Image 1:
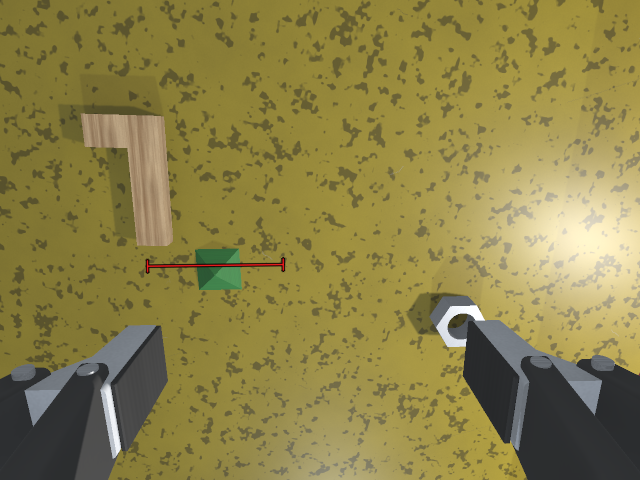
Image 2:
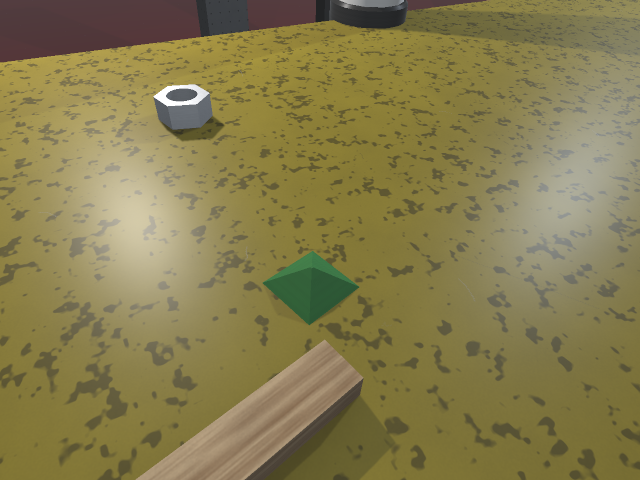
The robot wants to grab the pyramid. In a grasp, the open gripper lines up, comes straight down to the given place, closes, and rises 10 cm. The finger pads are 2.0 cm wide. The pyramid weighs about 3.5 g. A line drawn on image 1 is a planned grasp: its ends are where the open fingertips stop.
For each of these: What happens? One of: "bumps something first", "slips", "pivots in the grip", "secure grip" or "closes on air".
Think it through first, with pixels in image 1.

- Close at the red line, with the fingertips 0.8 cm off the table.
Open fingertips: (147, 266) and (283, 264)
Way in: clear.
The fingers overlap it by 0.4 cm from their tips.
They meet a corner or a slope.
That's too steep for friction to hold.
Answer: slips
